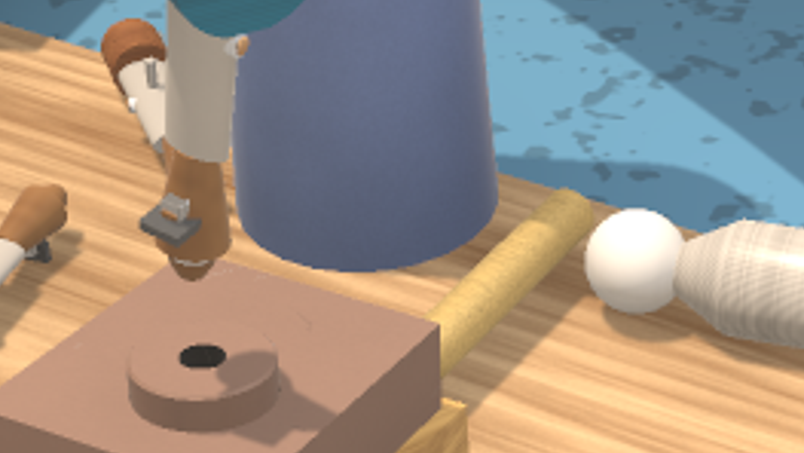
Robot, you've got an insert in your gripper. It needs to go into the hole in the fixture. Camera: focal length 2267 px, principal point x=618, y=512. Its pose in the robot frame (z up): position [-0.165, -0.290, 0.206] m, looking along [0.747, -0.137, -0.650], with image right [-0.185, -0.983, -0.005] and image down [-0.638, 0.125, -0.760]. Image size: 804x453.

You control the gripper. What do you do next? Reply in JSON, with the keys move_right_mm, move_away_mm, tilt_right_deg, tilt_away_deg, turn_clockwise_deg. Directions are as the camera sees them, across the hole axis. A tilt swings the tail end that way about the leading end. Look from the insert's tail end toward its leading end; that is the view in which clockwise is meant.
{"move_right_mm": 0.5, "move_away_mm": 0.6, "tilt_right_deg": -6, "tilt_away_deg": 10, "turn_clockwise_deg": 0}
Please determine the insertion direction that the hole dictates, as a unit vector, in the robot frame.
[-0.08, 0.06, -1.00]
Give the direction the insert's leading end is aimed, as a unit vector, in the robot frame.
[0.09, 0.16, -0.98]
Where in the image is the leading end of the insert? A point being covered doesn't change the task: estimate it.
x=191, y=271
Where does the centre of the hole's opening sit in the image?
x=202, y=356
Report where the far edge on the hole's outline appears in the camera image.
x=201, y=344
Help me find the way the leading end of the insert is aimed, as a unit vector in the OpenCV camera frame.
[-0.17, 0.71, 0.68]
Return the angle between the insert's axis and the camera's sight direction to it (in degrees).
51°
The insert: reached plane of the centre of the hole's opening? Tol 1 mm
No
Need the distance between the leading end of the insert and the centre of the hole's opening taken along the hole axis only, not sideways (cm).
1.16 cm
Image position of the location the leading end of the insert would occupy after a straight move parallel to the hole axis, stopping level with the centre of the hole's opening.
x=198, y=359
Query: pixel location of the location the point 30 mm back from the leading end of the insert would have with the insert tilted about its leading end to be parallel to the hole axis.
x=170, y=20
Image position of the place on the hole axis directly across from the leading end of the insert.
x=195, y=268
